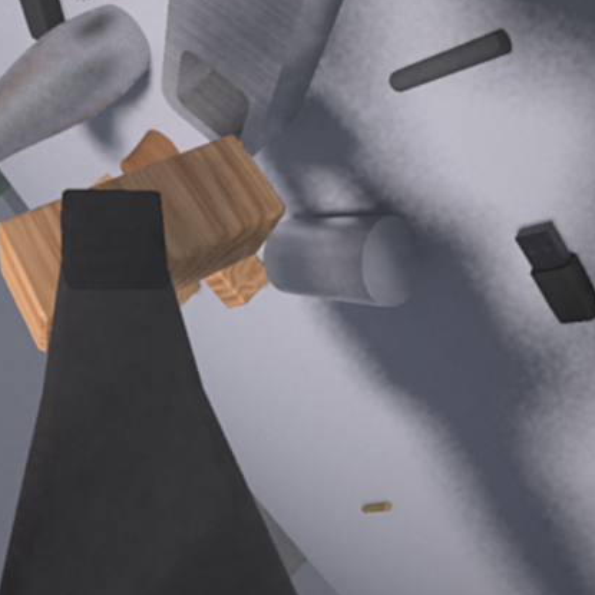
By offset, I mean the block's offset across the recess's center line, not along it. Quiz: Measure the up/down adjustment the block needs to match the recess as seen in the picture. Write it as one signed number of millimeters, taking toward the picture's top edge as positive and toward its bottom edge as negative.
+25.0 mm

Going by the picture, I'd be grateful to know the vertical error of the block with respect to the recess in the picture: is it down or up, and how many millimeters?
Down, 25.0 mm

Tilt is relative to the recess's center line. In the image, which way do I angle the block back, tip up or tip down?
Tip up

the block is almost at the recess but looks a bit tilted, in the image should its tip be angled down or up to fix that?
its tip should be angled up.

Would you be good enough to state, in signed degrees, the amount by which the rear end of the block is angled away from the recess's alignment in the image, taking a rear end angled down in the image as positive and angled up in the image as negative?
-17.2°

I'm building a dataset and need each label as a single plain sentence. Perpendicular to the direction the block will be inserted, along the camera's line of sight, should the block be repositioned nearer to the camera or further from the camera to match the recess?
It should be repositioned further from the camera.

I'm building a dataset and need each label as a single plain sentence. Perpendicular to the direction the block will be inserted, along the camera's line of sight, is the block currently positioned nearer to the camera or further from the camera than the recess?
It is positioned nearer to the camera.

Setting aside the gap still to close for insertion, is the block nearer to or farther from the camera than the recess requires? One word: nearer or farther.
nearer
